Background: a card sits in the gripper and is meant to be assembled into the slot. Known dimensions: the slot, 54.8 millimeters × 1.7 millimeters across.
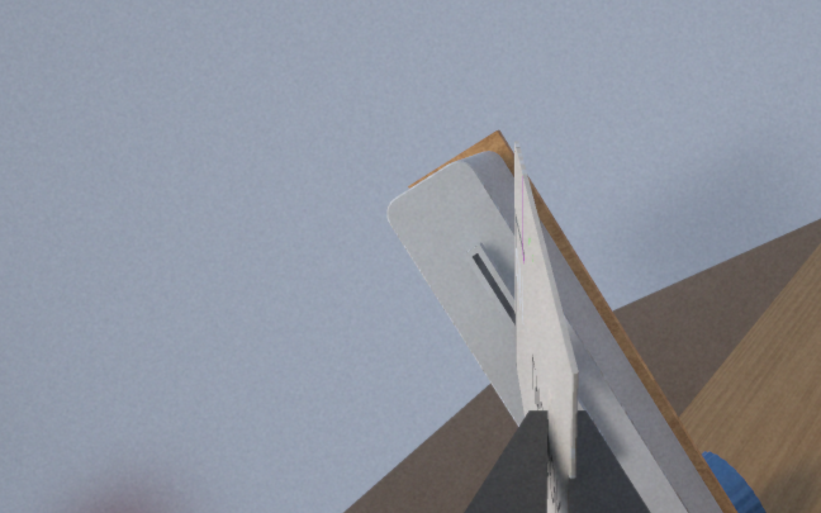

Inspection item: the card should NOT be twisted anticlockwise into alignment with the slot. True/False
False

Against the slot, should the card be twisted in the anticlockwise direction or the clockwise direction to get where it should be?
anticlockwise

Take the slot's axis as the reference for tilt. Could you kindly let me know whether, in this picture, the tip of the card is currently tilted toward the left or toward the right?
The tip is tilted toward the left.

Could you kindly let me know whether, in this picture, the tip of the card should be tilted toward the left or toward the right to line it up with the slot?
The tip should be tilted toward the right.

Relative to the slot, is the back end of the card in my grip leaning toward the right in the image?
Yes

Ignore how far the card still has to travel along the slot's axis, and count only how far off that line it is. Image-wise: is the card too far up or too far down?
Too far up

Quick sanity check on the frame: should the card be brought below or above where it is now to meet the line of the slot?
Below

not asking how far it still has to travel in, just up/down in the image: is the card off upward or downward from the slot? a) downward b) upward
b

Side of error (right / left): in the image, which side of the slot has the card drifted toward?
Left

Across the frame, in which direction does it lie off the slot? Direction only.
left

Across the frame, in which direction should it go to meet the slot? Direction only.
right

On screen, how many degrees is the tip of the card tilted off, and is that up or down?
18.4°, up

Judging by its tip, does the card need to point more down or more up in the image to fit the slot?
down
